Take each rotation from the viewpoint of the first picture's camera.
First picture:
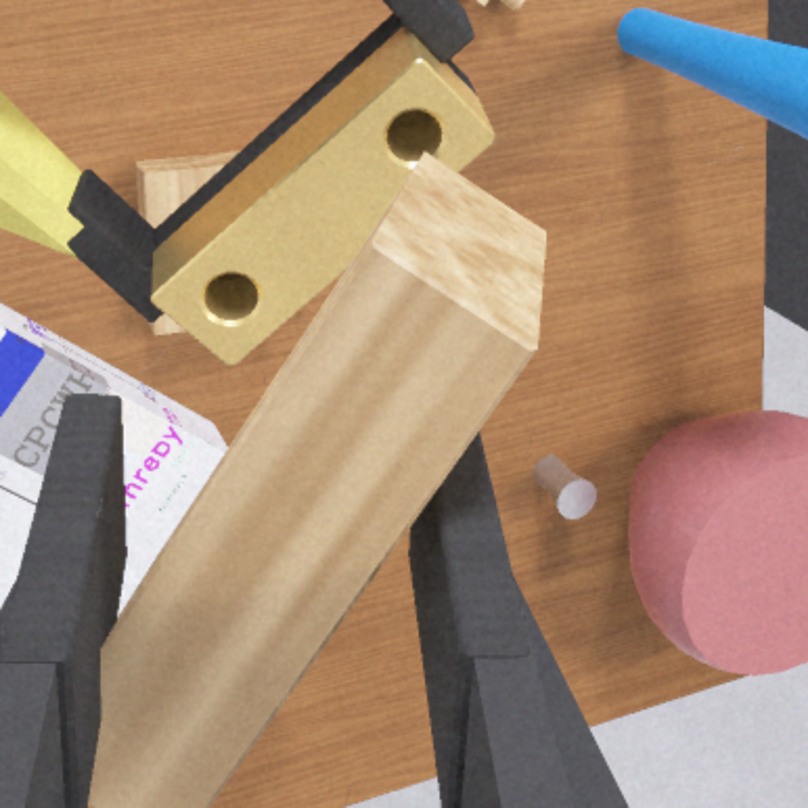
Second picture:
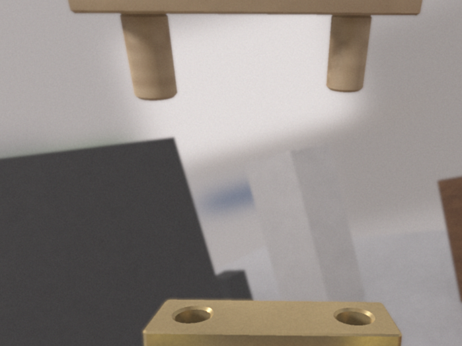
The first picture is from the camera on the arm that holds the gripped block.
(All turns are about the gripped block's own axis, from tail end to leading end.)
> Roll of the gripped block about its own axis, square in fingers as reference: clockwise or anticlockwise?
Clockwise
